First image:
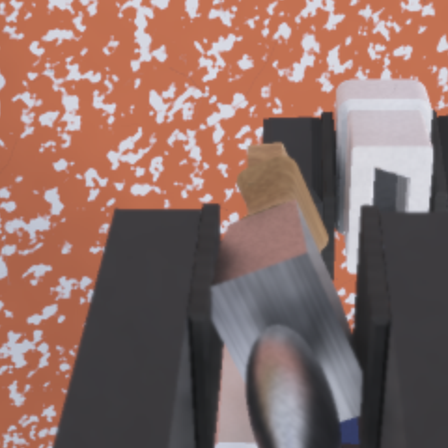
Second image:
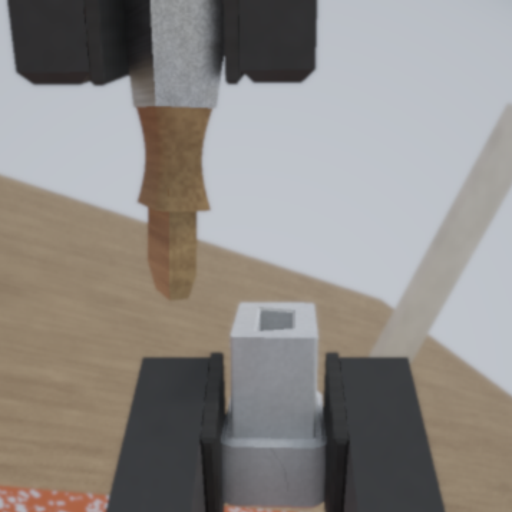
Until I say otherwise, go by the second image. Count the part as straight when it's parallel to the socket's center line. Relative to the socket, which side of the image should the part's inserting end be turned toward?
Right
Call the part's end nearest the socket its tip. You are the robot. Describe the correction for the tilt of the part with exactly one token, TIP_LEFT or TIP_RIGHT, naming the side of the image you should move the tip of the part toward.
TIP_RIGHT
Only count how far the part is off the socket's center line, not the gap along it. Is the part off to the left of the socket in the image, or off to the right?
It's off to the left.
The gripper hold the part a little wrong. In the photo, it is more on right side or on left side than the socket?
Left side
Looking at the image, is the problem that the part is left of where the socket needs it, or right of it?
It's left of it.
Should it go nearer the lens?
Yes
